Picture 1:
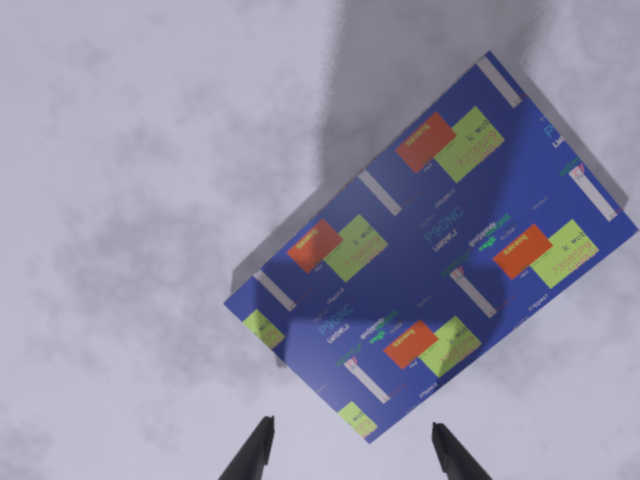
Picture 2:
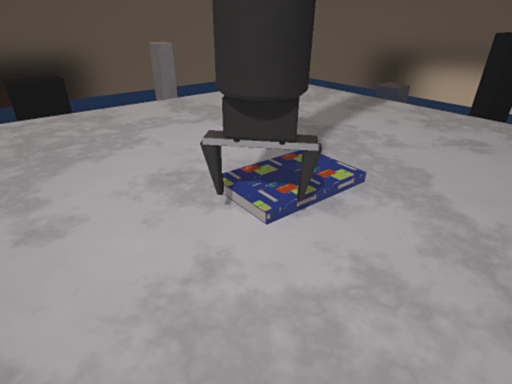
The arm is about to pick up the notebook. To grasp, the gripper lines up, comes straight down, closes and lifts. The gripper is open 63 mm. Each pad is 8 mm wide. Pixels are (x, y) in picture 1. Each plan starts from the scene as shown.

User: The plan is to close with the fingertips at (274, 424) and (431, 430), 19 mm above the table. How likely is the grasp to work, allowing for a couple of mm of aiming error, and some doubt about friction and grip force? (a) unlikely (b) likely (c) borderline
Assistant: a

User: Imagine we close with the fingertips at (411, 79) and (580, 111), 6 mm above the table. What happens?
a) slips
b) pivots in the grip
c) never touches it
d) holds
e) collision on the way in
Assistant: a
